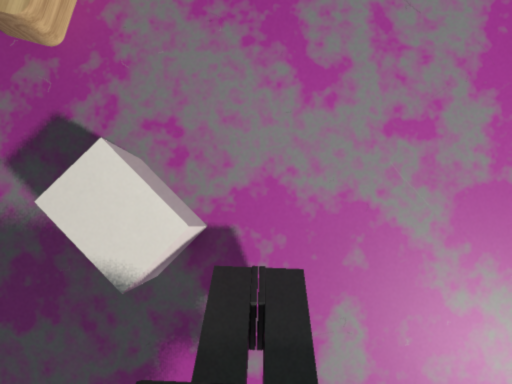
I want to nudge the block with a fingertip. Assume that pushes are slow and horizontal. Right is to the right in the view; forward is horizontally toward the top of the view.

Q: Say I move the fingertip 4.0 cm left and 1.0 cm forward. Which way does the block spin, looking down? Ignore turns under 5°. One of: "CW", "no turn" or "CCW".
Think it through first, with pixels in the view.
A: The push goes from [258, 288] to [137, 256].
In the view, it goes mostly left.
The center of mass is at [132, 215].
The push's line passes below the center of mass.
Pushing left, below the center of mass, turns it clockwise.
Answer: CW

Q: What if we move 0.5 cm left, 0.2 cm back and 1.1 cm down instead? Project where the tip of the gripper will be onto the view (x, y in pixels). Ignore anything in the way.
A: [244, 289]

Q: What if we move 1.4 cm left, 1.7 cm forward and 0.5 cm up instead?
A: [214, 237]

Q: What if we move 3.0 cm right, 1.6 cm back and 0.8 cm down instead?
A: [344, 332]
